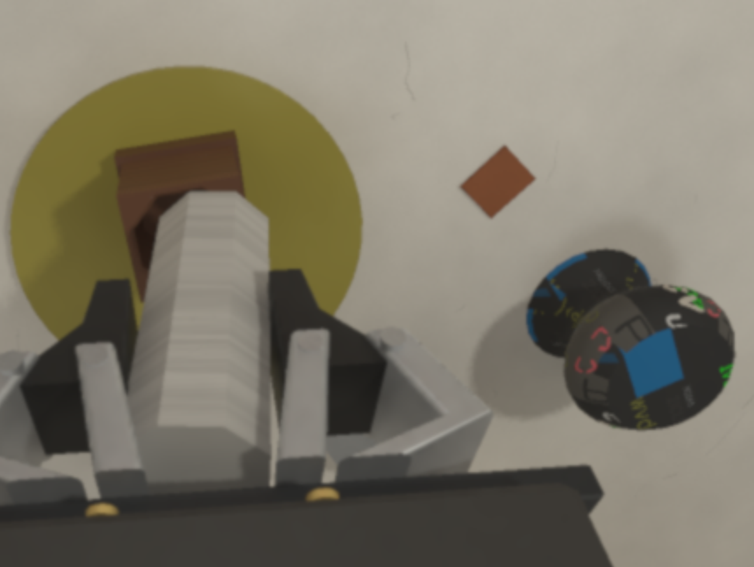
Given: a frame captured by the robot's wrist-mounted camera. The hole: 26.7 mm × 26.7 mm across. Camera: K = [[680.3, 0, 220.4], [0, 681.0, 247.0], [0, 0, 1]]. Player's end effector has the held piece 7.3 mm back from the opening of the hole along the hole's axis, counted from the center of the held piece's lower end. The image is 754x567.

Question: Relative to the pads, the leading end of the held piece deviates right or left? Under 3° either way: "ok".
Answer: Right
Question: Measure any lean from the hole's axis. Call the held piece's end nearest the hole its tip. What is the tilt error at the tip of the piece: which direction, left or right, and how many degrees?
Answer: Right, 8°
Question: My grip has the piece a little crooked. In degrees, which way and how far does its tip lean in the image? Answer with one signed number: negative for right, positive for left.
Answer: -8°
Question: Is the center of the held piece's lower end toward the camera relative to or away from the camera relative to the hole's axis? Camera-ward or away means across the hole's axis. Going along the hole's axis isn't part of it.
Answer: Toward
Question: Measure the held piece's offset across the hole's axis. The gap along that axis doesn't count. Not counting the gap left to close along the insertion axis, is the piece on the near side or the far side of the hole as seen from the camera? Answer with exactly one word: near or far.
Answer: near
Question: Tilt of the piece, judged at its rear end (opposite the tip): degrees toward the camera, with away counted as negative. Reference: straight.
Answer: -14°
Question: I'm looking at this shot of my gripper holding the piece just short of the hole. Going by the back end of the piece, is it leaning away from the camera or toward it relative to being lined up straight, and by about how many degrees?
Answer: Away from the camera, 14°
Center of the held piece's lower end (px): (214, 235)
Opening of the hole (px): (188, 241)
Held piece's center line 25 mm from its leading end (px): (208, 306)
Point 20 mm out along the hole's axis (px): (190, 277)
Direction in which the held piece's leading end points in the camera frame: [0.04, -0.64, 0.77]
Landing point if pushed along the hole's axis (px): (212, 224)
